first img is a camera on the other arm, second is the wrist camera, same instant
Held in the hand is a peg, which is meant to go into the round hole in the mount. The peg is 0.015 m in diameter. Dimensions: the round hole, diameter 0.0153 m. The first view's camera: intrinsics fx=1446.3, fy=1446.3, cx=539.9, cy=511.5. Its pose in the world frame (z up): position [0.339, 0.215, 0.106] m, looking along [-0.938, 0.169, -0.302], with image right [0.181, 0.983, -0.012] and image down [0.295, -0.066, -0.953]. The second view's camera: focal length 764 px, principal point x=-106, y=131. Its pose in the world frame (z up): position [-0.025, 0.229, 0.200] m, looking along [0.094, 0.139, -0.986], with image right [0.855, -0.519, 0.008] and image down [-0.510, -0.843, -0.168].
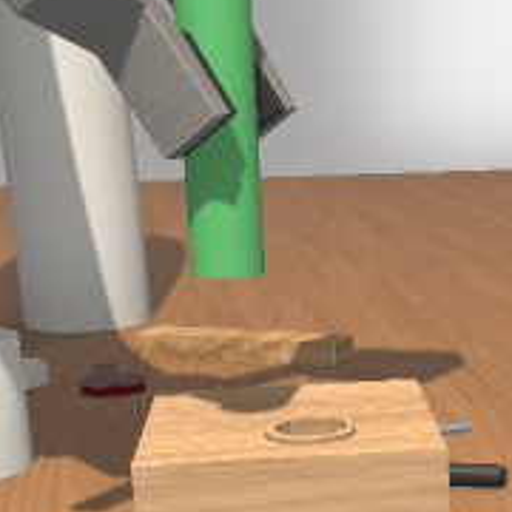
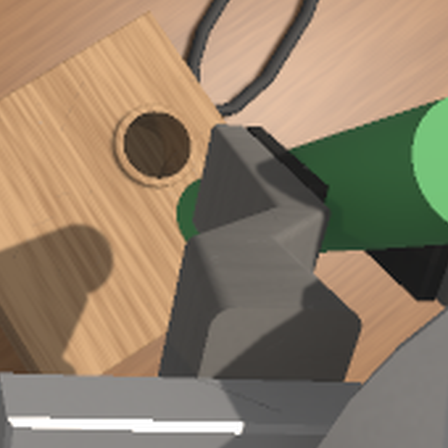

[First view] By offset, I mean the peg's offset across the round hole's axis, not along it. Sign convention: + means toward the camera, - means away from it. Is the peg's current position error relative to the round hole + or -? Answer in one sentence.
The error is -.
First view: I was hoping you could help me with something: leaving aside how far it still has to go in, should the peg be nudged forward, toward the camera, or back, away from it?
forward
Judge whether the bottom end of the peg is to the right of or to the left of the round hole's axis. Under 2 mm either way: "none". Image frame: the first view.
left
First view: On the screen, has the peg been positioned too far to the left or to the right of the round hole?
It has been positioned too far to the left.
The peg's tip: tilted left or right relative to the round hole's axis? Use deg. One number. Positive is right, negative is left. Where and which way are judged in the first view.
-1
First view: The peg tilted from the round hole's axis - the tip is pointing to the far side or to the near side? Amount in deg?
far side, 1 degree
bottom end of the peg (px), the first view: x=228, y=272
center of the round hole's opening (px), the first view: x=310, y=426
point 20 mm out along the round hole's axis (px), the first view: x=304, y=332
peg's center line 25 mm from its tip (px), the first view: x=221, y=149
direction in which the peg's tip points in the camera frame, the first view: [-0.01, 0.95, 0.32]
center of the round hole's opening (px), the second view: x=157, y=144
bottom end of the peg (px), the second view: x=217, y=216
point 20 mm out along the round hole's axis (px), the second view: x=192, y=129
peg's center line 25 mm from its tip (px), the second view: x=290, y=202
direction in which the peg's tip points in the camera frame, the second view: [-0.02, 0.19, 0.98]
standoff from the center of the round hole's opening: 31.3 mm
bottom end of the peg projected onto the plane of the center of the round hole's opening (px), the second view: x=157, y=225
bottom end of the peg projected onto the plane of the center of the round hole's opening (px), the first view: x=239, y=418
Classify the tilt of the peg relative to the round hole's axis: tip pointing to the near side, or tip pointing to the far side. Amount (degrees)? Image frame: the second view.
near side, 1 degree
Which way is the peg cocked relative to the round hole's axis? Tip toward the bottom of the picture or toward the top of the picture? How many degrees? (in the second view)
down, 1 degree
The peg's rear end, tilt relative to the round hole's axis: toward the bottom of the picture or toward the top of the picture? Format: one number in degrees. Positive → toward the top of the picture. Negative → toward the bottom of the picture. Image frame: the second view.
1
